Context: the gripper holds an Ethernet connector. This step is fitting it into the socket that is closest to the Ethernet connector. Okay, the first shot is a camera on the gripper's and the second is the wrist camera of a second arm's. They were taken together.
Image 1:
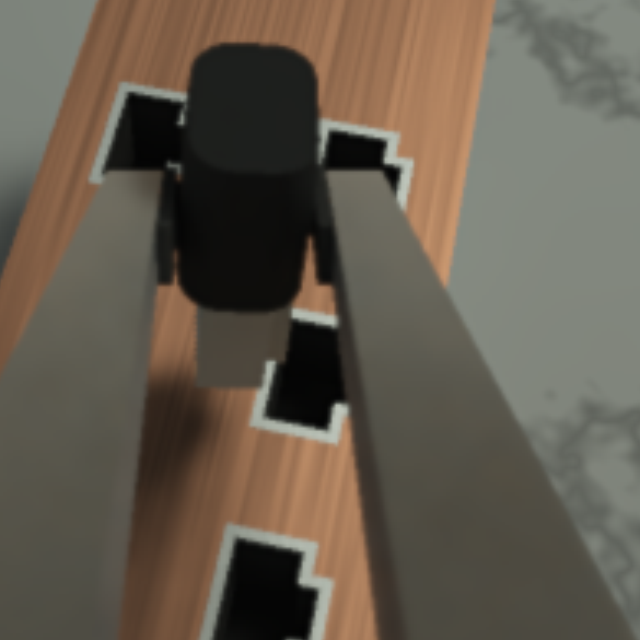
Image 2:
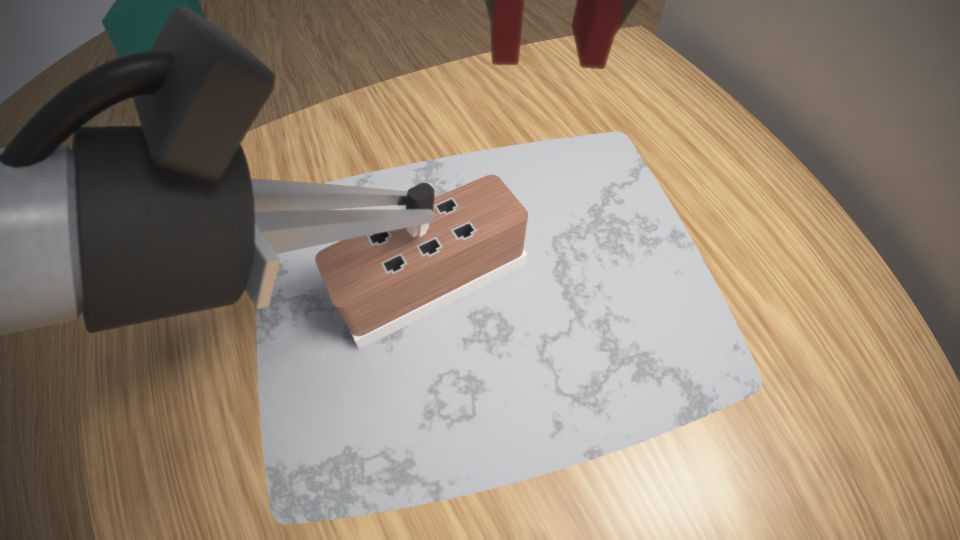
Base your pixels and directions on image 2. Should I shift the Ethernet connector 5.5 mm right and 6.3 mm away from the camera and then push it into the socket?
Not yet. That move goes the wrong way. Swing the Ethernet connector's back end 10 degrees left, pivoting on its tip. Roll it 13 degrees clockwise, as seen from its back end. Shift the Ethernet connector 5.5 mm right and 6.3 mm toward the camera. Then guide it straight in.
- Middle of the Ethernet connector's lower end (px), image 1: (228, 340)
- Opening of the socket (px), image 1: (306, 373)
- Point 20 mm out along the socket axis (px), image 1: (314, 285)
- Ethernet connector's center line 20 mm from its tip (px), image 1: (242, 212)
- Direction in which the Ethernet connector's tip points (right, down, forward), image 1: [-0.07, 0.68, 0.73]
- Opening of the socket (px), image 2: (429, 246)
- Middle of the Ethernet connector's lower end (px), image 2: (417, 229)
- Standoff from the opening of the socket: 11.2 mm
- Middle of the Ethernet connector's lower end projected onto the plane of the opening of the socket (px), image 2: (419, 240)
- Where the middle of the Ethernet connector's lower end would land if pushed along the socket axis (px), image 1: (229, 386)
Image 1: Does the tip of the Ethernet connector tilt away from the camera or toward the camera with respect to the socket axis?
Toward
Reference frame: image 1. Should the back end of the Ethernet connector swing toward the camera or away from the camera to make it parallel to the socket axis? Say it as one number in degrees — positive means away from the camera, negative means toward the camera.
-10
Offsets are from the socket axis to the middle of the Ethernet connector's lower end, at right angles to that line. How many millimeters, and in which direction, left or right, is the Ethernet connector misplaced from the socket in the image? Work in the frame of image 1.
8.2 mm, left
